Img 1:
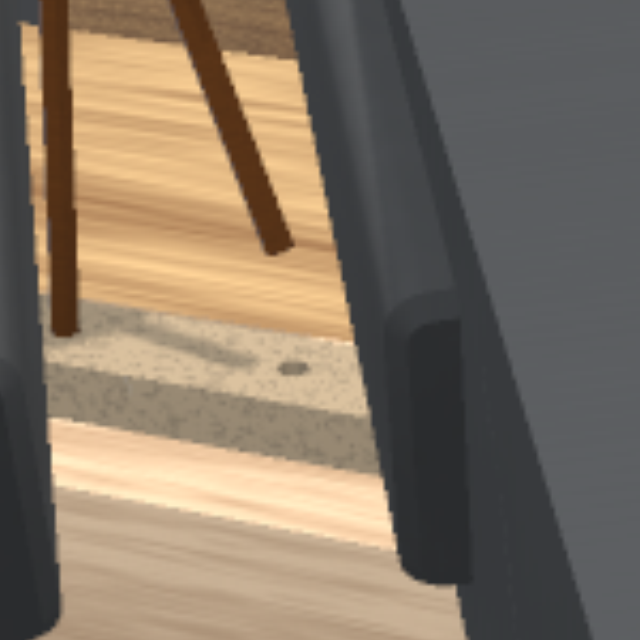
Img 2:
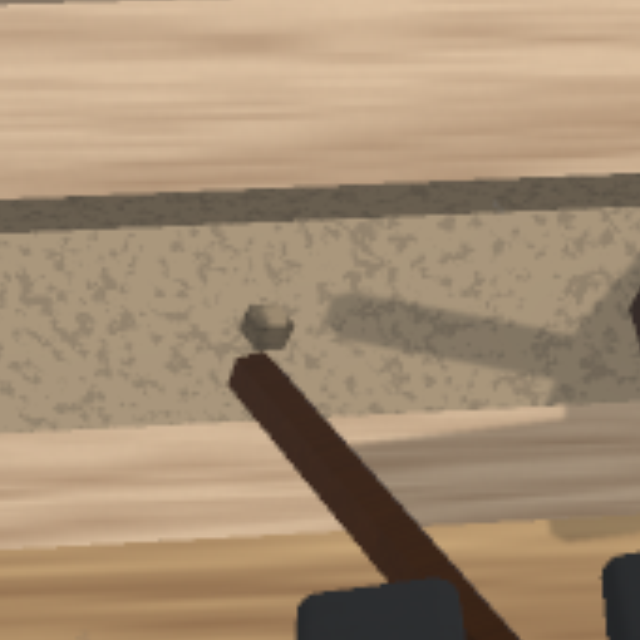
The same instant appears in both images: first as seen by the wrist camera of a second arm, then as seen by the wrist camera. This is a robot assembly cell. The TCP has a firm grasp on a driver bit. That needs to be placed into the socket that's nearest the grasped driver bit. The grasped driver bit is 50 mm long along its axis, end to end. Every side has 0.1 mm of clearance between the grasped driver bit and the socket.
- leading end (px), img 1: (279, 250)
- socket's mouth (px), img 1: (293, 368)
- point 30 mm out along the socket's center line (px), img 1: (291, 117)
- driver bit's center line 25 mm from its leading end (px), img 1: (198, 37)
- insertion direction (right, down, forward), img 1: [0.02, 0.95, 0.31]
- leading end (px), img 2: (253, 375)
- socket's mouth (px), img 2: (266, 327)
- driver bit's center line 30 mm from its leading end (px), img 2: (442, 598)
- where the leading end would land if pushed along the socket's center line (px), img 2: (264, 280)
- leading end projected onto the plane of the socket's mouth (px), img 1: (281, 382)

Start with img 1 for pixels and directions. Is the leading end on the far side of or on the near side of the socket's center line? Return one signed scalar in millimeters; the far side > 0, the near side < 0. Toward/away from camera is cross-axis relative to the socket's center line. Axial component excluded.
-3.2

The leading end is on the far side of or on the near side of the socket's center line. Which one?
near side

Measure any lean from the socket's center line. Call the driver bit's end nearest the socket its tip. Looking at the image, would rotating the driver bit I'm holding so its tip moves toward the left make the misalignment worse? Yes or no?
No

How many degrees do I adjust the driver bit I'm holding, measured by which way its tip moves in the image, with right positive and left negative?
-20°

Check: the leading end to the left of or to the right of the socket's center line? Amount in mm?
left, 1.3 mm

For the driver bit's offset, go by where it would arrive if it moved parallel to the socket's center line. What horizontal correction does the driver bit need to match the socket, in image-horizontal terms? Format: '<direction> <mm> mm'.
right 1.3 mm

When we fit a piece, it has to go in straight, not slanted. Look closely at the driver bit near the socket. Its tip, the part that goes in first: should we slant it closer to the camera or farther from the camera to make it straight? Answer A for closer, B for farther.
B

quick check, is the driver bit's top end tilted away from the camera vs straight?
yes
